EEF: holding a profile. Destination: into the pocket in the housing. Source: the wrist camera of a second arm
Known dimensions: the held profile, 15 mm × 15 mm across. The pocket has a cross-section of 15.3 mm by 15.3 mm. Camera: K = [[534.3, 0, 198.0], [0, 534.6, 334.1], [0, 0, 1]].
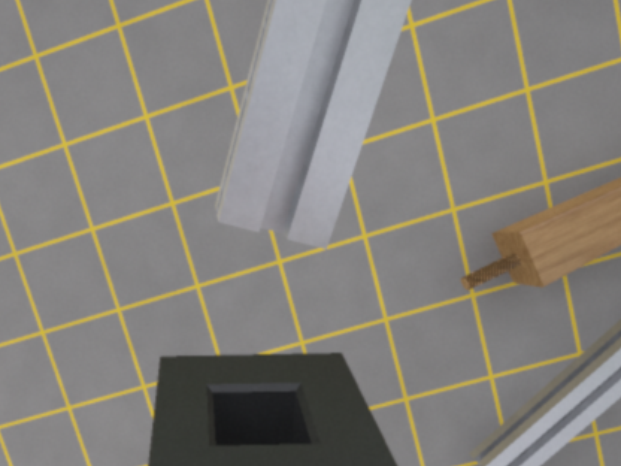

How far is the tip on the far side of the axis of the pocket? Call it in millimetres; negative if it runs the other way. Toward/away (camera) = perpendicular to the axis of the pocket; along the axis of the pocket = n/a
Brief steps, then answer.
Tip at (266, 225), pocket at (258, 411)
Gap along the axis ≈ 31.9 mm
Pushed straight in, it lands at (258, 405)
Its miss has a component of 6.6 px farther from the camera
Scale that way ≈ 3.41 px/mm
Offset = 6.6 / 3.41 = 1.9 mm
=> 1.9
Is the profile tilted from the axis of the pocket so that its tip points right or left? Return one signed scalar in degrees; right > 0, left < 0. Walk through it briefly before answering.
Tip at (266, 225)
20 mm back along its center line: (309, 78)
If it were straight, that would be at (272, 73)
The difference has a component of 37.7 px right
At about 7.75 px/mm, that's 37.7 / 7.75 = 4.9 mm
Its back end leans asin(4.9 / 20) = 14° that way, so its tip points left
=> -14
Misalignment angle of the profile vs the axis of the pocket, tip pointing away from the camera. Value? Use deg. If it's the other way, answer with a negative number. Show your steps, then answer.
If it were straight, the profile would be seen about 74° from end-on
It's seen about 82° from end-on
Its back end leans 82 - 74 = 8° farther from the camera, so its tip points closer to the camera
=> -8
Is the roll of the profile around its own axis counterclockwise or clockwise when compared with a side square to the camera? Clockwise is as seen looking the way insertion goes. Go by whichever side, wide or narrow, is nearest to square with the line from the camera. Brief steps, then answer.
Across its tip, its midline runs from (216, 213) to (315, 237)
Square to the camera, that would run from (217, 211) to (316, 239)
So it's rolled about 10° counterclockwise
=> Counterclockwise
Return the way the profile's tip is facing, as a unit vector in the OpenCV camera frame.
[-0.24, 0.90, 0.36]
